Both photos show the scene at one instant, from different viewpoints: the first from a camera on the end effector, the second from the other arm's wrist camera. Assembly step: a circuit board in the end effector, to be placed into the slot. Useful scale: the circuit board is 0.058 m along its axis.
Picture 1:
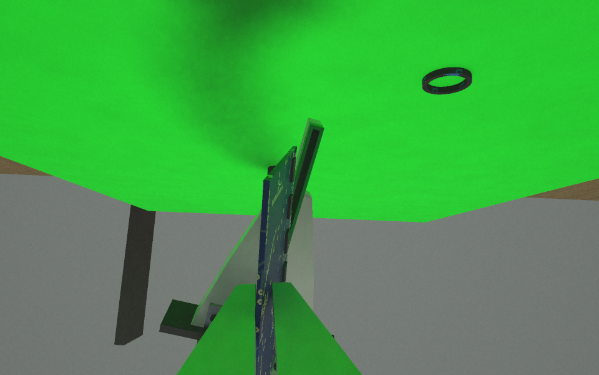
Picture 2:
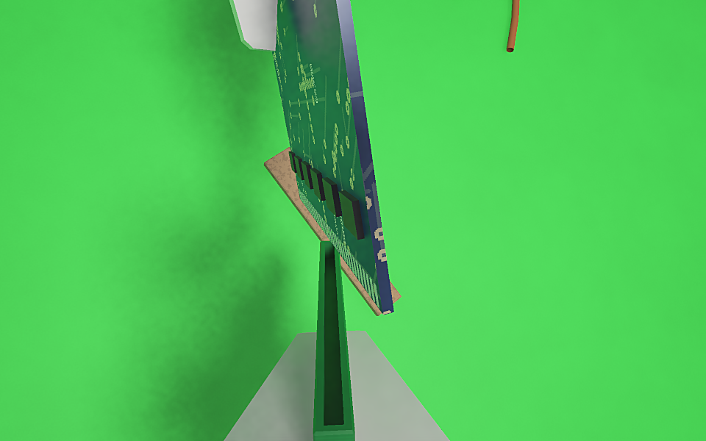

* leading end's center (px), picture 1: [286, 245]
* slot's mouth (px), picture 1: [290, 219]
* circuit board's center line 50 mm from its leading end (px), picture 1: [262, 313]
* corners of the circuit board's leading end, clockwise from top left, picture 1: [292, 150], [296, 151], [281, 328], [278, 328]
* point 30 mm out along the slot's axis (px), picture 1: [290, 249]
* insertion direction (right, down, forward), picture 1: [-0.02, -0.30, 0.95]
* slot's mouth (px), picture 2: [330, 299]
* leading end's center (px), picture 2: [328, 233]
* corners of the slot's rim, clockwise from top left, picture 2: [324, 242], [334, 242], [344, 422], [323, 423]
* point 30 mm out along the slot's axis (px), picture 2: [327, 178]
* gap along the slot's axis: 18.3 mm
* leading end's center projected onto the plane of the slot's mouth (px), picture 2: [330, 307]
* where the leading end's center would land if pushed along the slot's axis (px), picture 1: [287, 228]
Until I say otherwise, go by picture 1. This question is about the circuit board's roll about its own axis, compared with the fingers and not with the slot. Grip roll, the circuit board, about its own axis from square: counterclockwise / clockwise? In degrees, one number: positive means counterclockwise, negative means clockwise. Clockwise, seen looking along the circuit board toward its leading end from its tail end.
-5
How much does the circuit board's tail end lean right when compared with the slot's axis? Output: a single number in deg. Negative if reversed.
-8
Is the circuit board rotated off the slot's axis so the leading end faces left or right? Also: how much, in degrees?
right, 8 deg
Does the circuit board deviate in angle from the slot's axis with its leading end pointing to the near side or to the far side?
far side
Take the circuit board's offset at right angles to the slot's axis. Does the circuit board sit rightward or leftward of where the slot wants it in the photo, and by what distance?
Leftward, 1.3 mm
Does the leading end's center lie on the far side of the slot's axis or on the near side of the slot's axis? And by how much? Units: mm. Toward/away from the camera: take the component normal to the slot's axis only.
far side, 4.3 mm
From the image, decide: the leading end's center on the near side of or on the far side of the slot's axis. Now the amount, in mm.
far side, 4.3 mm
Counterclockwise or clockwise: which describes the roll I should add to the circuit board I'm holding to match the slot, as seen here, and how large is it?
Clockwise, 11°.
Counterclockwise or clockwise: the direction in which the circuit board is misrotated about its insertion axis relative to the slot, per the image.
counterclockwise
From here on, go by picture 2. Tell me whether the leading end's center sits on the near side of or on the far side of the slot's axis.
near side
